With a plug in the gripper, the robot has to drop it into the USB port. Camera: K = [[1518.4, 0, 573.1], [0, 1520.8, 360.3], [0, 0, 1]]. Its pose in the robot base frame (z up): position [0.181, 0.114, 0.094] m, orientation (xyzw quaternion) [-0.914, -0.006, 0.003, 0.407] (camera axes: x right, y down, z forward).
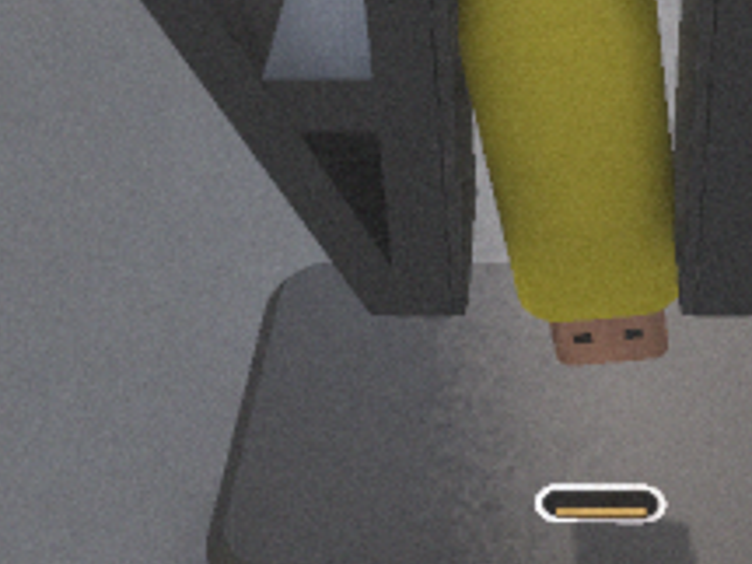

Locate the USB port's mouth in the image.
(600,504)

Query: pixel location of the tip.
(612,351)

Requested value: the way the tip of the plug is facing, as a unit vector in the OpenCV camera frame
[0.13, 0.61, 0.78]

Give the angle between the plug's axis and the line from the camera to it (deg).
39 deg

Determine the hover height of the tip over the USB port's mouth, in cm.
0.9 cm

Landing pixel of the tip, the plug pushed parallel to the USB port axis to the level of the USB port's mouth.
(610,436)

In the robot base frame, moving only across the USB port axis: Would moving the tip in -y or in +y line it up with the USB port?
-y

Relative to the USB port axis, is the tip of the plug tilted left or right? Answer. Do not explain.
Right

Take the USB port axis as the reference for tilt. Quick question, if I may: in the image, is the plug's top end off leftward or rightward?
It is off 7° leftward.

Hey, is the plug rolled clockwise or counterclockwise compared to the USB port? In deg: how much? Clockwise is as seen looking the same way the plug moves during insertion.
Counterclockwise, 1 deg

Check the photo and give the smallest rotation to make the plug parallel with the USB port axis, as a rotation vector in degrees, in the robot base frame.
[-10, 7, 0]

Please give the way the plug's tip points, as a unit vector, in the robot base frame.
[0.12, 0.17, -0.98]

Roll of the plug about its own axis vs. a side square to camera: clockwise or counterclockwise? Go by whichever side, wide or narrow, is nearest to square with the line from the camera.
Clockwise

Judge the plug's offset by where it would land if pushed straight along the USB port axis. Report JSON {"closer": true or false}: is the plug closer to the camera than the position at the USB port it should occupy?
{"closer": false}

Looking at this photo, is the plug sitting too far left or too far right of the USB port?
It's sitting too far right.

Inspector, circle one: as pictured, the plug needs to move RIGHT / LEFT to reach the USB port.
Left

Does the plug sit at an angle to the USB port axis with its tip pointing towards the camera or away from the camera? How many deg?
Away, 10 deg

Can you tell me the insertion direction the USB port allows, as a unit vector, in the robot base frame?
[0.00, 0.00, -1.00]

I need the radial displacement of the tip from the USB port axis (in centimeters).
0.7 cm
